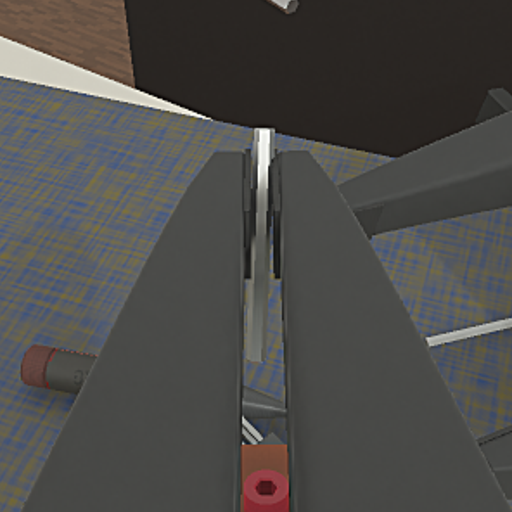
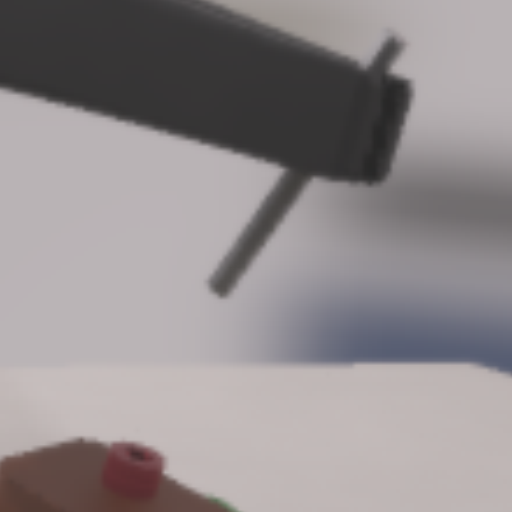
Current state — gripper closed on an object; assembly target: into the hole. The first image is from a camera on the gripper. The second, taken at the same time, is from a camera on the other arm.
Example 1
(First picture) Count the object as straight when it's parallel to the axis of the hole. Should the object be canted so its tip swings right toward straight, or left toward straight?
Right
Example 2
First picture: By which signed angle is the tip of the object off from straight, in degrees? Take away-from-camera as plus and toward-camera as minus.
-19°
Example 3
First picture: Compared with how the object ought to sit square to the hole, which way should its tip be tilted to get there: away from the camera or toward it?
Away from the camera
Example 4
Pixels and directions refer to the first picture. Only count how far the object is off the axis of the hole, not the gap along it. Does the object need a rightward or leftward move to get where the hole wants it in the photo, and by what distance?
Rightward, 1 mm
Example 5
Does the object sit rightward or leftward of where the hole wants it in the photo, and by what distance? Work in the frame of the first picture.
Leftward, 1 mm
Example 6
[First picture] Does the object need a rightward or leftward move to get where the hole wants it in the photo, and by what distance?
Rightward, 1 mm
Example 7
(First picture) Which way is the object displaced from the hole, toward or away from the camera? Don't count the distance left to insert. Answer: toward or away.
away
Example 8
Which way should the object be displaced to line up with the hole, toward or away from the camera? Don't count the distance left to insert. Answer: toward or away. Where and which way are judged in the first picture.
toward
